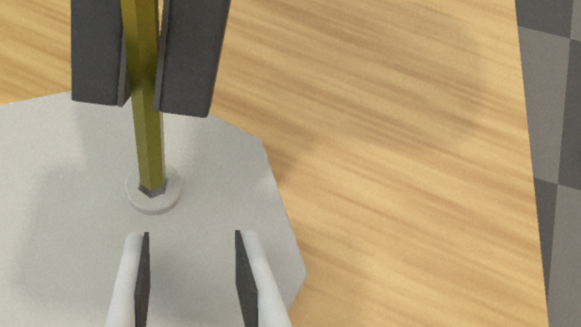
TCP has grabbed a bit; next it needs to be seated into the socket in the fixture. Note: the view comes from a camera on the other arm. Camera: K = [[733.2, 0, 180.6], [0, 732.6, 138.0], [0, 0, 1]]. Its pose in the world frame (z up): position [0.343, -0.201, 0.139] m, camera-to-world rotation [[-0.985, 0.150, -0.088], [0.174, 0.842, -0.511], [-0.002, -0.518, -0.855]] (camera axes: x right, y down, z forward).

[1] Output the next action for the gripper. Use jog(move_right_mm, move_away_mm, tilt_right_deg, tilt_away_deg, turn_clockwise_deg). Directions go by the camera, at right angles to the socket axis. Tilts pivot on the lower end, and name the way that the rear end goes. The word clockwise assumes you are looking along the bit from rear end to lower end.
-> jog(0.0, 0.0, 0, 0, 0)
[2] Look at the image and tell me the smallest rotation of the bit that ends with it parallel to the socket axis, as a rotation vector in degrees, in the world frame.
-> [0, 0, 0]
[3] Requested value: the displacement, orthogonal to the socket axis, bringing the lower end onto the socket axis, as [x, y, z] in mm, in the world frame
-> [0.0, 0.0, 0.0]
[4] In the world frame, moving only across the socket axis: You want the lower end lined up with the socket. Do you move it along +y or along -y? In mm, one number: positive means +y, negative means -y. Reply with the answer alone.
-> 0
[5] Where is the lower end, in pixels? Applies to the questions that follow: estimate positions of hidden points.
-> [153, 179]
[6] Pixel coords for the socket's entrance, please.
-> [153, 184]
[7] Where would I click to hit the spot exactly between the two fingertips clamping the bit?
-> [142, 102]
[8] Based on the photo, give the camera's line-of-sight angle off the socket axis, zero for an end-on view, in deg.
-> 28
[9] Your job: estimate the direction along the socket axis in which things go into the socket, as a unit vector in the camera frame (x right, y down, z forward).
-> [0.00, 0.52, 0.86]
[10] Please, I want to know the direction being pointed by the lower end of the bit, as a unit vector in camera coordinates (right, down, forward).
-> [0.00, 0.52, 0.86]
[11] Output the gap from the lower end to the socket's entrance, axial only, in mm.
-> 2
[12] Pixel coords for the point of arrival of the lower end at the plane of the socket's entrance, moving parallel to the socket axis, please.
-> [153, 184]
